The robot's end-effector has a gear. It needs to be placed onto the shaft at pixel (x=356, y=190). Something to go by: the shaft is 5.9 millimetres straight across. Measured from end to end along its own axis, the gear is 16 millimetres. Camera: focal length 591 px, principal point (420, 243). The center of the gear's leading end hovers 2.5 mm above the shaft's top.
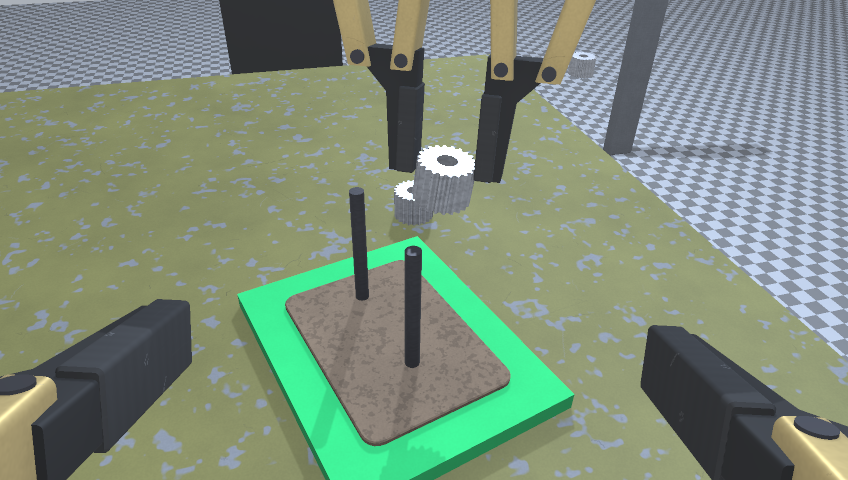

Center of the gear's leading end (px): (440, 197)
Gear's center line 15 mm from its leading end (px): (446, 163)
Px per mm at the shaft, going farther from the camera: 1.3
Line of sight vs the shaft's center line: 59 deg
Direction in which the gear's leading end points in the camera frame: [-0.12, 0.78, 0.62]
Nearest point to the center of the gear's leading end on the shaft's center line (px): (356, 185)
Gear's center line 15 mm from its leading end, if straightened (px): (442, 161)
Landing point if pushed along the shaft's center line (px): (440, 203)
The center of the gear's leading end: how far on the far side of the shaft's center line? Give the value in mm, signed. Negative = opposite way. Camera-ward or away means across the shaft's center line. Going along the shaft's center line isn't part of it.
-9.4
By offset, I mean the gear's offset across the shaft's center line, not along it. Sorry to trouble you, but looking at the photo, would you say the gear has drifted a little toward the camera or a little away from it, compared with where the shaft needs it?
toward
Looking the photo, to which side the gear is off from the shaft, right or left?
Right
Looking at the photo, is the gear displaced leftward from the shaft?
No
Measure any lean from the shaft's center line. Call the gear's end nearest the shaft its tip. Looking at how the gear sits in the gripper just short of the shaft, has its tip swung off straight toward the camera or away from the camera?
Its tip has swung 3° away from the camera.
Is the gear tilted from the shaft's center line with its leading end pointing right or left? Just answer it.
Left
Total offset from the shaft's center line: 33.4 mm
